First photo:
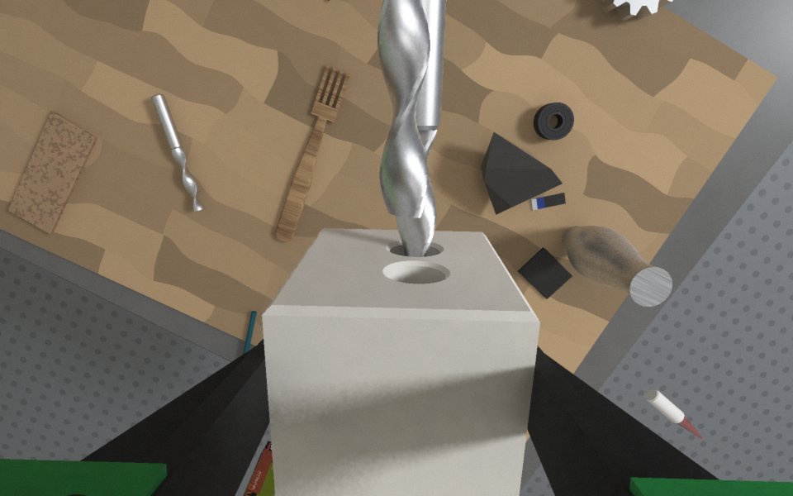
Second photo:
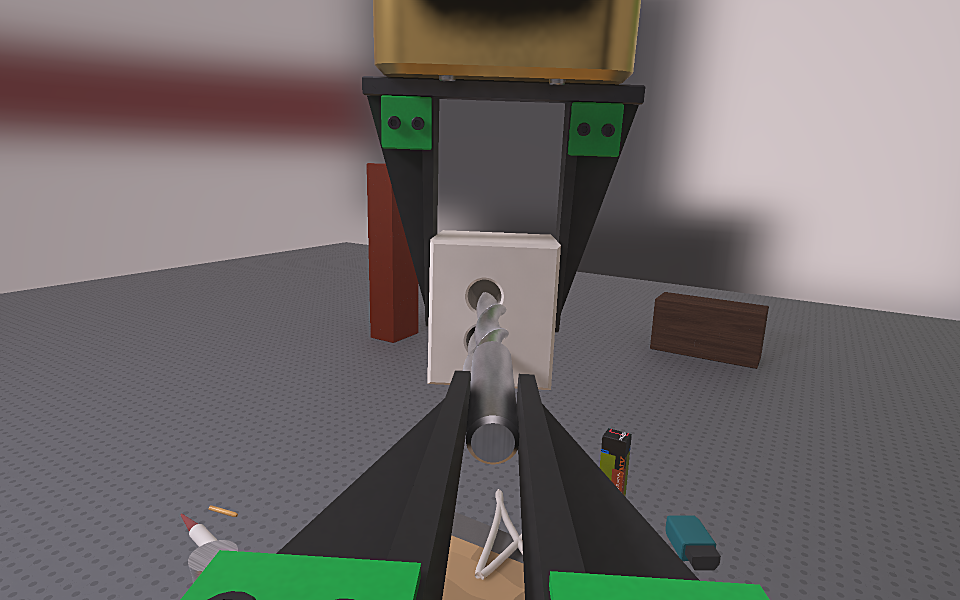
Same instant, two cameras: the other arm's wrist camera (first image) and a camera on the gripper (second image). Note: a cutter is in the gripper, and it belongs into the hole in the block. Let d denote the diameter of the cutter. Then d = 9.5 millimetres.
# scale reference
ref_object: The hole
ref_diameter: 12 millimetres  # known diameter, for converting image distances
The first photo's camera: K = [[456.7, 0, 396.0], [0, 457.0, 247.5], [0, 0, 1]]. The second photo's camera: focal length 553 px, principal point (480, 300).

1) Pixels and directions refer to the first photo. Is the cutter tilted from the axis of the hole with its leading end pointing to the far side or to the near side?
Near side
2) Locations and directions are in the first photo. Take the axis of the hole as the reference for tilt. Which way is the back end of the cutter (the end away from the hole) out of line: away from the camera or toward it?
Away from the camera
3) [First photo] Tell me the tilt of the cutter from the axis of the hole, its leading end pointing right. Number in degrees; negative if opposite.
2
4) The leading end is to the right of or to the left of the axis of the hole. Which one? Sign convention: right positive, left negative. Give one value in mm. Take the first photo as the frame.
-3
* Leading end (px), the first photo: (404, 214)
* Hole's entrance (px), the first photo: (416, 271)
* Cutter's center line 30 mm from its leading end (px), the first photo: (403, 48)
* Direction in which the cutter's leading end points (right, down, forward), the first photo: [0.01, 0.97, 0.24]
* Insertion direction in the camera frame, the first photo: [-0.02, 0.96, 0.29]
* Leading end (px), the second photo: (491, 304)
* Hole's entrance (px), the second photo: (484, 296)
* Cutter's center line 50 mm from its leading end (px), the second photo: (491, 358)
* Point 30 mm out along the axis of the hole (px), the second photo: (481, 316)
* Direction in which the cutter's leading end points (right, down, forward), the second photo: [0.02, -0.26, 0.97]
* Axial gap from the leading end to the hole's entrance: 12 mm
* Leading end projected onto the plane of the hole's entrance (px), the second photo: (492, 297)
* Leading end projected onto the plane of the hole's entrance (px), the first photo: (403, 271)
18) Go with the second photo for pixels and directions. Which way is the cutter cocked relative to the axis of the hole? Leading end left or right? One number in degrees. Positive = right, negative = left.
-1
